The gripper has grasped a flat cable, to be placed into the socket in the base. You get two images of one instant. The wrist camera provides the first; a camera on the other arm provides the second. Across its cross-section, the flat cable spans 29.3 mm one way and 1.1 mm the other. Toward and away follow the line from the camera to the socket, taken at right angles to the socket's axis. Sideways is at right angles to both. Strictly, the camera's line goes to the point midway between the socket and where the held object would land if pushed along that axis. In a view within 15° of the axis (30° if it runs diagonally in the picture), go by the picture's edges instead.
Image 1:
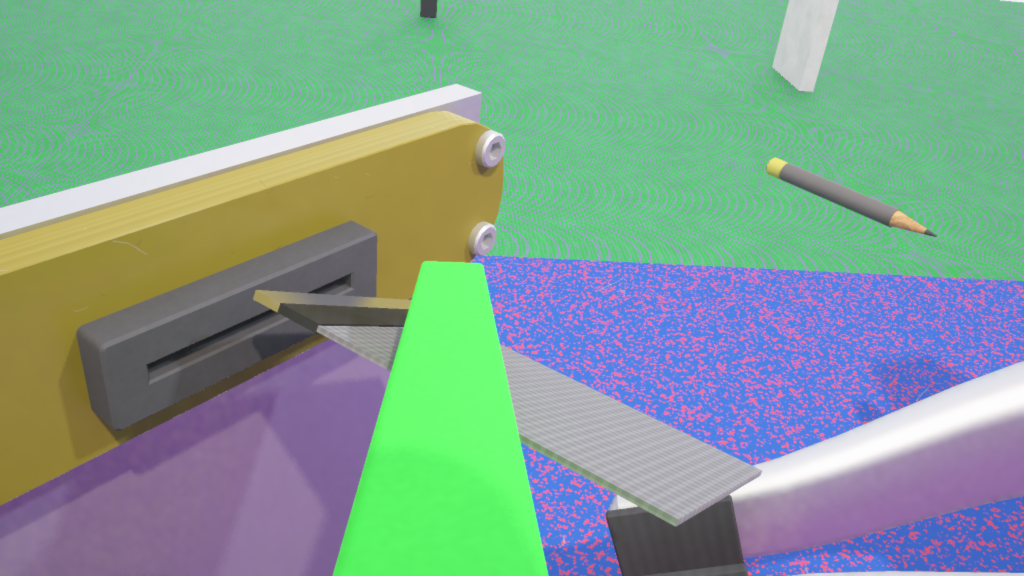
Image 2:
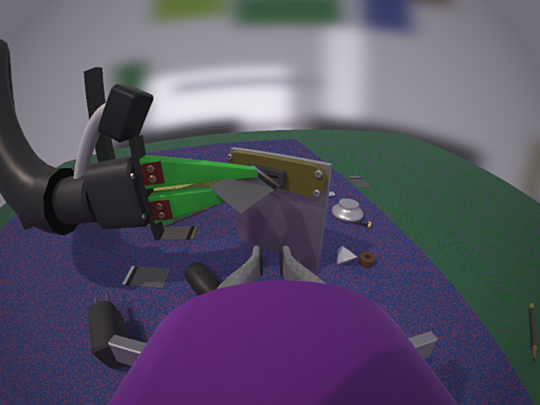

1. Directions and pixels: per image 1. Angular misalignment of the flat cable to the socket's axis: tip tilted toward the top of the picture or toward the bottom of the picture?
Down
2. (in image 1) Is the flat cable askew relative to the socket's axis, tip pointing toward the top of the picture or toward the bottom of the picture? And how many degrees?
3° down
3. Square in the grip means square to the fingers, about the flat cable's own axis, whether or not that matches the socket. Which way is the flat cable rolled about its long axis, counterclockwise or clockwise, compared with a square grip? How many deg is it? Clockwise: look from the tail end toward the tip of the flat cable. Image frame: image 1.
27° clockwise
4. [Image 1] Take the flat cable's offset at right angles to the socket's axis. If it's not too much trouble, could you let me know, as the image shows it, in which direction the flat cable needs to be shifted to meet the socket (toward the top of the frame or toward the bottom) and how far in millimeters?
Toward the bottom of the frame, 7.7 mm
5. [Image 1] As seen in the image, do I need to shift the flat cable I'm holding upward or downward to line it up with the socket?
downward
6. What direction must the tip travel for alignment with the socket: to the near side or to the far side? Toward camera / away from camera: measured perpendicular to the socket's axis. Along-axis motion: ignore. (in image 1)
Near side
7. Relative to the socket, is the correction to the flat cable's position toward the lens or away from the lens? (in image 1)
Toward the lens
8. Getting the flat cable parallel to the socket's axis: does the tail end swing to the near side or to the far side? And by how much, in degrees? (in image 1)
1° to the near side
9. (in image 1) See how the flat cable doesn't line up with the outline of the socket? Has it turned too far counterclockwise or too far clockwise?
clockwise
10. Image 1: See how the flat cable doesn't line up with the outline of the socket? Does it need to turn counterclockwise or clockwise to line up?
counterclockwise
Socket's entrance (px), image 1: (261, 322)
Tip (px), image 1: (341, 299)
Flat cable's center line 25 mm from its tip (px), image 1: (501, 380)
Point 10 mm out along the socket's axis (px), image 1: (314, 356)
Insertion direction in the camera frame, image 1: [-0.78, -0.39, 0.50]
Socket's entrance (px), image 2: (263, 175)
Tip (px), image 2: (266, 175)
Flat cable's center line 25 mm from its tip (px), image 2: (248, 185)
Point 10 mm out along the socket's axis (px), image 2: (256, 178)
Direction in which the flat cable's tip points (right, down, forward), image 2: [0.52, -0.42, 0.74]
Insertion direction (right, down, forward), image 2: [0.56, -0.42, 0.71]
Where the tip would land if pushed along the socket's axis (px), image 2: (270, 173)
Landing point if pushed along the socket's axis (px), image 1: (308, 280)
